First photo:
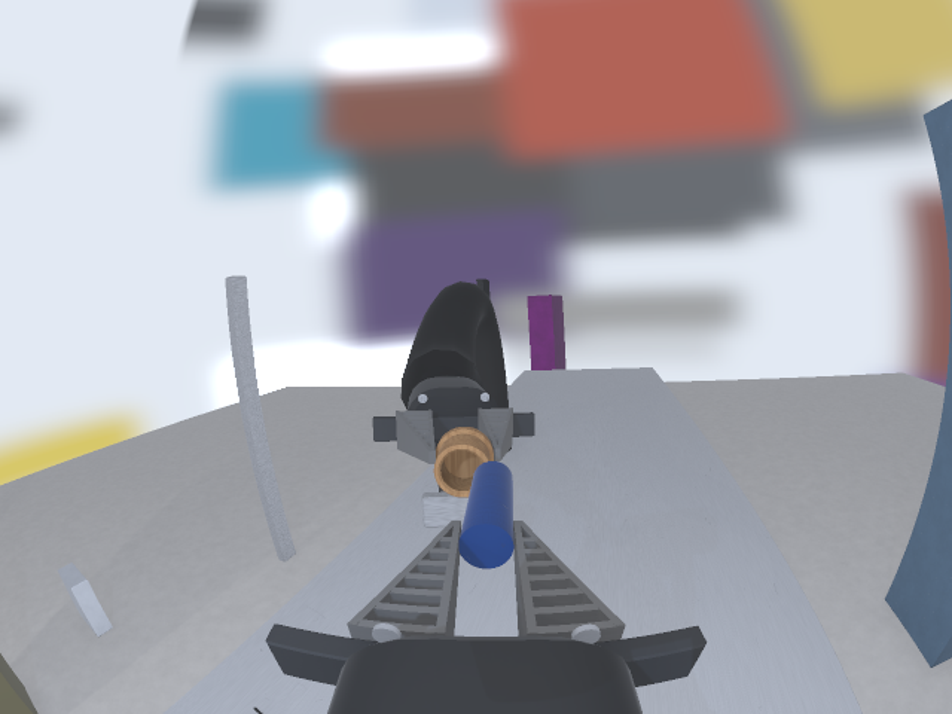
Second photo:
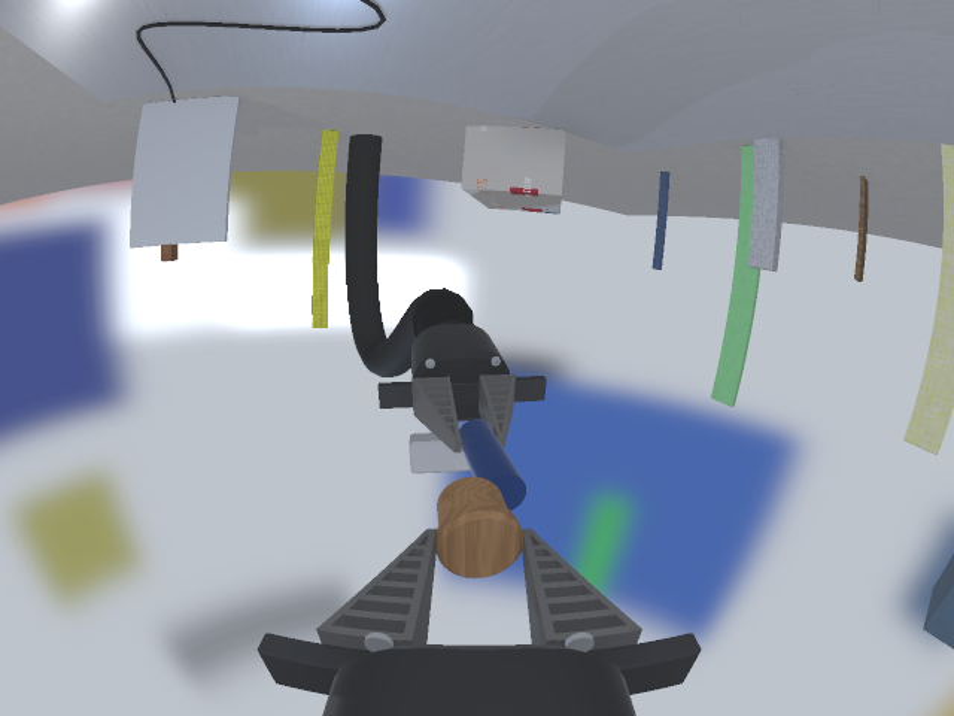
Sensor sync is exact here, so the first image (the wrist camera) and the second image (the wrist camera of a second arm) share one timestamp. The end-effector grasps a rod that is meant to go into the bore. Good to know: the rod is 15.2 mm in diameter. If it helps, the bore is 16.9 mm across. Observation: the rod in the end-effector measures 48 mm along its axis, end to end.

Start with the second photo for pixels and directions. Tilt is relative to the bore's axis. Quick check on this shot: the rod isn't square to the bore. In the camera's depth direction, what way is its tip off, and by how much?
Away from the camera, 3°
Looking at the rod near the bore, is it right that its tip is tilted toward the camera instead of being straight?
No
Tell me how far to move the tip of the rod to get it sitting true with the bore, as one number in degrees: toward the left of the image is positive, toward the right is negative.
3°
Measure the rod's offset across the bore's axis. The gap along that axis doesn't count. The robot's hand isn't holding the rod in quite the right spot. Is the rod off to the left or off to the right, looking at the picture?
It's off to the right.
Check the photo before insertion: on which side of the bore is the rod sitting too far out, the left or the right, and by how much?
The right, 12.0 mm
